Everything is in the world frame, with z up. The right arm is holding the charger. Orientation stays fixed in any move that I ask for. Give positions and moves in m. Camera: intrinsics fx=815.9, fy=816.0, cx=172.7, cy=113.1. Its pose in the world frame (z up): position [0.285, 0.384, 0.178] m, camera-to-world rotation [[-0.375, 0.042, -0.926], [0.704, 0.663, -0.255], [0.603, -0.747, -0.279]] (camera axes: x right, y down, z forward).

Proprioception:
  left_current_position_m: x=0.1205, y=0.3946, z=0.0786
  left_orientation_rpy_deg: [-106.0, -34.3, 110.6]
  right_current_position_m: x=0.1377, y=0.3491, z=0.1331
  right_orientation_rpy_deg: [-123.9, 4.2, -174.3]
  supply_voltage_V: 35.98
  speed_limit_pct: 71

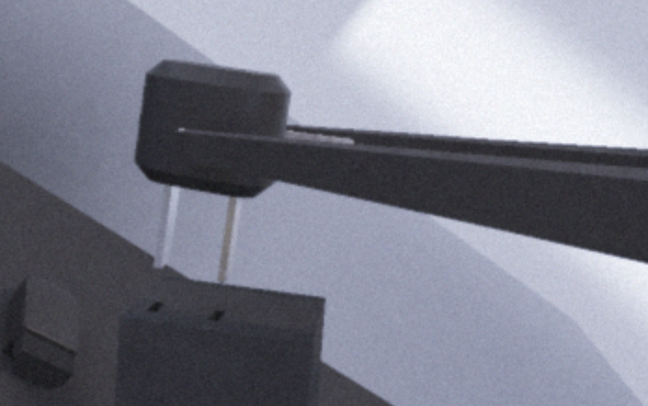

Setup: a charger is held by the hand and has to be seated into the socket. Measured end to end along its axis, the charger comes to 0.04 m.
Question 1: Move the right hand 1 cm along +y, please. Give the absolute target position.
x=0.1377, y=0.3591, z=0.1331
